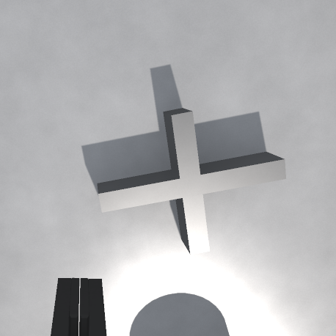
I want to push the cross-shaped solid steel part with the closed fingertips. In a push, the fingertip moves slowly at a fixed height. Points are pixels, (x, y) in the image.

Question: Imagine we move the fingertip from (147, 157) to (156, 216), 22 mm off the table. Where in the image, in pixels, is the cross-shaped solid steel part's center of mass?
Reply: (186, 181)

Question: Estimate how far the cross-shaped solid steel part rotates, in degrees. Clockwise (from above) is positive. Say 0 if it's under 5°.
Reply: -33
